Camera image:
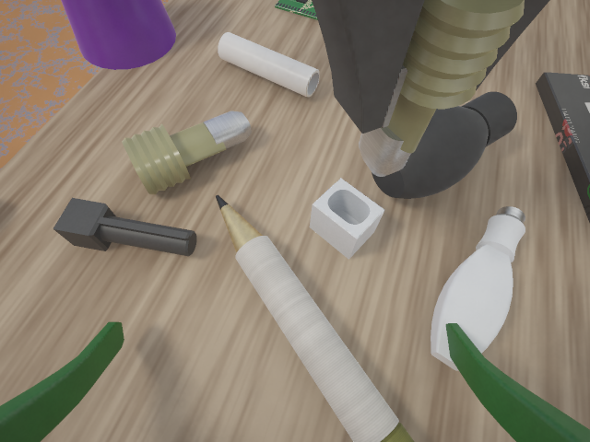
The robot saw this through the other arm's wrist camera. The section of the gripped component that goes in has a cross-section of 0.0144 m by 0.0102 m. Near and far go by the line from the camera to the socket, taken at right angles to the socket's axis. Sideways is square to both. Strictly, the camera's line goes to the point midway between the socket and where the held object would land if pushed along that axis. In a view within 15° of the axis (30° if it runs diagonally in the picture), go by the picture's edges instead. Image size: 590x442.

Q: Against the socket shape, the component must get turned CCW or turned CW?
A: CCW
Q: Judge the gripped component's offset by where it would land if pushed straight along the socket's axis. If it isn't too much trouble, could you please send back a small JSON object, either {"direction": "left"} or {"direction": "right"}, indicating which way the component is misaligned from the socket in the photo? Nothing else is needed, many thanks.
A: {"direction": "right"}
